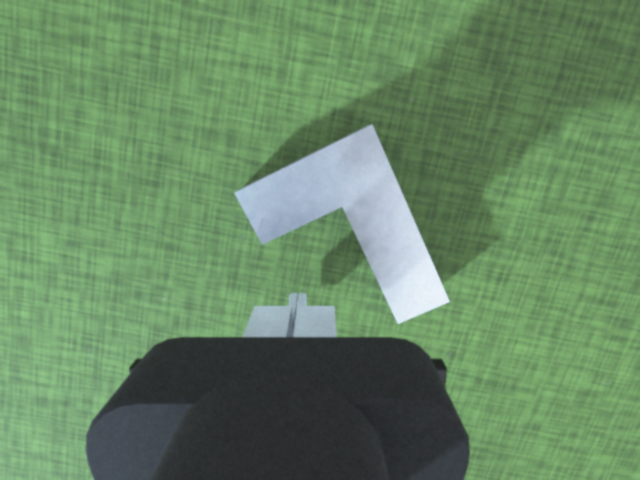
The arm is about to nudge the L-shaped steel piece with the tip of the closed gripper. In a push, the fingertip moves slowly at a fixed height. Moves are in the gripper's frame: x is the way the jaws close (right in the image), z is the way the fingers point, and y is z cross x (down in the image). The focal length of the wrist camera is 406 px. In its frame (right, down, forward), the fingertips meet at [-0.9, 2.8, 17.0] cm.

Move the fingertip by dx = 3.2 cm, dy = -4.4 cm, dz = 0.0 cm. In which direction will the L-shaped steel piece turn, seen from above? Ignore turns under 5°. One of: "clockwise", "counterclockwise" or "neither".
counterclockwise
